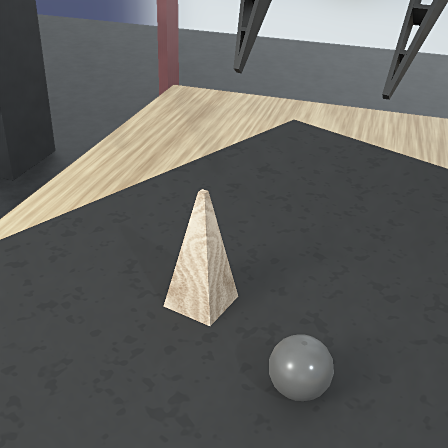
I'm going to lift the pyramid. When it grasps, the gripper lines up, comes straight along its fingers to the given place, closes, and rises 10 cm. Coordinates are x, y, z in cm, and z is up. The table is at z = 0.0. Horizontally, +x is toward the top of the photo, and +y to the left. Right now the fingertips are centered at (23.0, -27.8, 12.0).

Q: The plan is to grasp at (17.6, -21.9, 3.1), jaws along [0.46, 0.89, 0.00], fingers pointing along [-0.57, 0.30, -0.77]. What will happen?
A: It's held firmly, and lifts cleanly.
